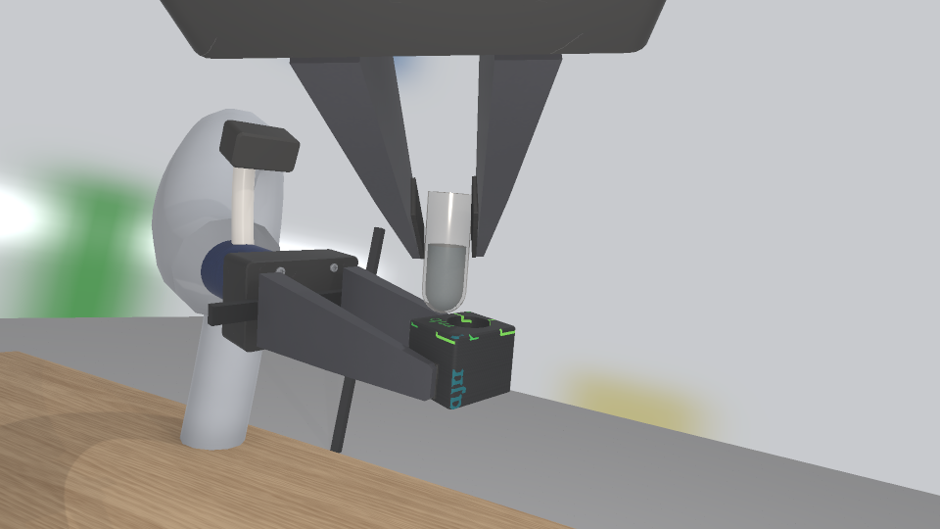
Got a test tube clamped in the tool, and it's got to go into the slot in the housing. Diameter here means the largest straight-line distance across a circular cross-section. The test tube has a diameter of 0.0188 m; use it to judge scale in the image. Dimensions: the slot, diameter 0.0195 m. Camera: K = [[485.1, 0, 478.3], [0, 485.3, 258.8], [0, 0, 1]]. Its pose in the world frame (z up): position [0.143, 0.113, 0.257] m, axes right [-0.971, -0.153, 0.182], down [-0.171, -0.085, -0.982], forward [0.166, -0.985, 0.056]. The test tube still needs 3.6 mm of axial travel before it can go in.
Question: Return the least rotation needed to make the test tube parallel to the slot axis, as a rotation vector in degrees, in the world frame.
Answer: [0, 0, 0]

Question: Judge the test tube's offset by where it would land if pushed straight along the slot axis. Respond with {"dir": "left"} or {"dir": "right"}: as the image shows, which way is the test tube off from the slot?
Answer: {"dir": "left"}

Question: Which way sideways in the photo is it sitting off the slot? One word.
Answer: left

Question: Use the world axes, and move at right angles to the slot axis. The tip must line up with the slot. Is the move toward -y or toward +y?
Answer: -y

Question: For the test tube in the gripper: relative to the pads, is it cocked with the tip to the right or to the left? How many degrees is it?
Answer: left, 6 degrees

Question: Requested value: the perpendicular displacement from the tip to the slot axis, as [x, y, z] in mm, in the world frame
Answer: [-10.9, -3.0, 1.4]

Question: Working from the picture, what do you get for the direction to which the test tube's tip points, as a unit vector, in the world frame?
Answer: [-0.08, -0.19, -0.98]
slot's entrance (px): (468, 321)
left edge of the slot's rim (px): (446, 320)
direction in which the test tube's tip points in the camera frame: [-0.08, 0.99, 0.12]
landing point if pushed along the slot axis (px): (442, 320)
